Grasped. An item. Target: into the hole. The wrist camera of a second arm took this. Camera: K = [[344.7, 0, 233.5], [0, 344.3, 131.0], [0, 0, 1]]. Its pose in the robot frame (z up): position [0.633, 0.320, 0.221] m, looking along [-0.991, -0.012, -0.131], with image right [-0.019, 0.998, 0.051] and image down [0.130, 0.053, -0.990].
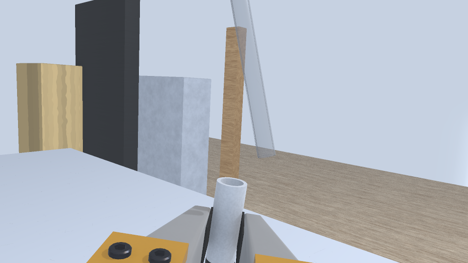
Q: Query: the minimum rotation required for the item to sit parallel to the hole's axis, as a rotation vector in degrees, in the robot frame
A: [-18, 6, 0]
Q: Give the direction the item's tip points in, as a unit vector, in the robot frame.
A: [0.08, 0.22, -0.97]
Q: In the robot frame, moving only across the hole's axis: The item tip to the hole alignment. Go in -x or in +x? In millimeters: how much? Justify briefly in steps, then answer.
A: Move right ≈ -11.0 mm, along [0.06, 0.99, -0.10]
Move away from the camera ≈ 4.9 mm, along [-1.00, 0.06, 0.01]
x: -11.0 × 0.06 + 4.9 × -1.0 = -5.6 mm
Answer: -x, 5.6 mm
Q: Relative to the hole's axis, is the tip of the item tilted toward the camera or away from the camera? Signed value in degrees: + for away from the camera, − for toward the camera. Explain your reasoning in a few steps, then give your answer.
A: If it were straight, the item would be seen about 78° from end-on
It's seen about 83° from end-on
Its rear end leans 83 - 78 = 5° away from the camera, so its tip points toward the camera
Answer: -5
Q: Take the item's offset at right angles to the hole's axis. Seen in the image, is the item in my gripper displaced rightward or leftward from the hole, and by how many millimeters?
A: Rightward, 11.0 mm
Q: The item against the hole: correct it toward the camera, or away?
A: away
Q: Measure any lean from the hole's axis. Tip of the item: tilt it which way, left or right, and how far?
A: 19° to the left
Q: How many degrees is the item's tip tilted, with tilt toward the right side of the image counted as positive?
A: 19°
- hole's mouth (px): (232, 181)
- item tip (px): (266, 156)
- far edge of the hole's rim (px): (233, 178)
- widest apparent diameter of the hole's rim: 23 px
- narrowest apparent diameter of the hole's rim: 7 px
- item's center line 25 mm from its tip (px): (254, 86)
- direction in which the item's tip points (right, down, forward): [0.17, 0.98, 0.04]
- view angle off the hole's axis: 73°
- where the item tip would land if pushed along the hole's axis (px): (260, 190)
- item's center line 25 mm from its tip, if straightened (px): (278, 86)
